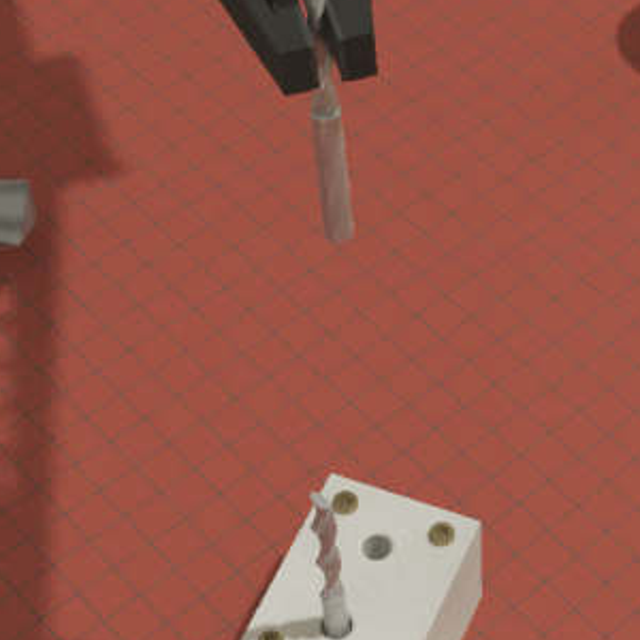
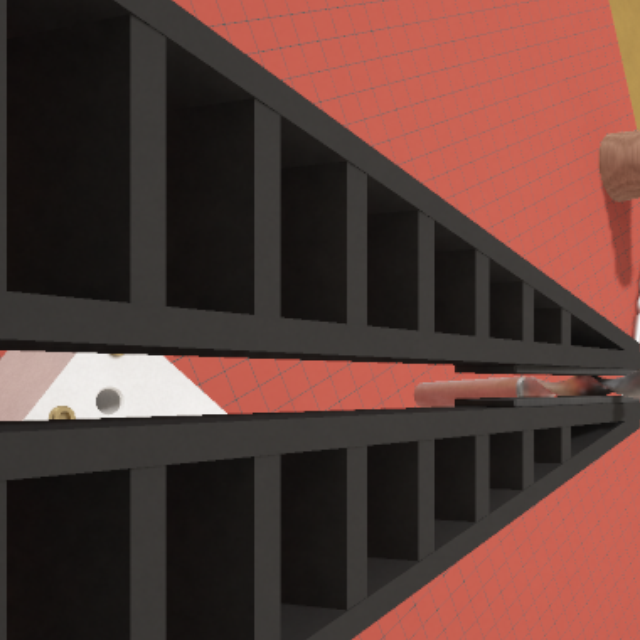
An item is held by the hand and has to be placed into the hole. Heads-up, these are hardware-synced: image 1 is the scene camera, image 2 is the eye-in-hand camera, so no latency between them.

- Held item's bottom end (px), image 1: (339, 235)
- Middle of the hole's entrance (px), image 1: (376, 546)
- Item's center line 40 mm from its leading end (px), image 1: (314, 15)
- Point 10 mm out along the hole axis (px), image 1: (373, 516)
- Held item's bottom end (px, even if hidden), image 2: (421, 395)
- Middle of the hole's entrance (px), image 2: (109, 401)
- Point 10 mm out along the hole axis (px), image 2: (140, 400)
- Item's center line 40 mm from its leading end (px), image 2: (608, 385)
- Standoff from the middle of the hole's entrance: 85.7 mm
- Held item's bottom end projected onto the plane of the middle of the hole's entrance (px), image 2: (105, 406)
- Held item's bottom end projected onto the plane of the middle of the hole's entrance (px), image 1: (369, 543)

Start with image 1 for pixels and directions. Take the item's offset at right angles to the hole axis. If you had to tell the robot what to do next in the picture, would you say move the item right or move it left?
I'd say move it right.

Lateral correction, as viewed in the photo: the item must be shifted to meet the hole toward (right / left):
Right

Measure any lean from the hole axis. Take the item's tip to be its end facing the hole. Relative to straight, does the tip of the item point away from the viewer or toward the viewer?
toward

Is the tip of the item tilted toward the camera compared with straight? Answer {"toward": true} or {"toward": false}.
{"toward": true}
